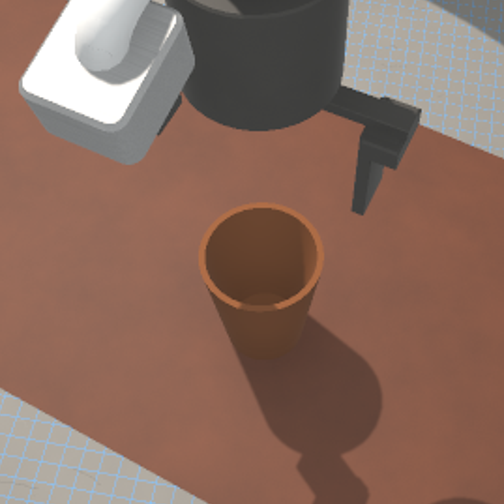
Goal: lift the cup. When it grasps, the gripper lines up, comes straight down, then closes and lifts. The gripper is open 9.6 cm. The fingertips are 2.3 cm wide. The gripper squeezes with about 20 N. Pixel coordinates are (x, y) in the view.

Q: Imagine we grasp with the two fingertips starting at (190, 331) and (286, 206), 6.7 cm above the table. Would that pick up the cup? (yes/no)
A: yes
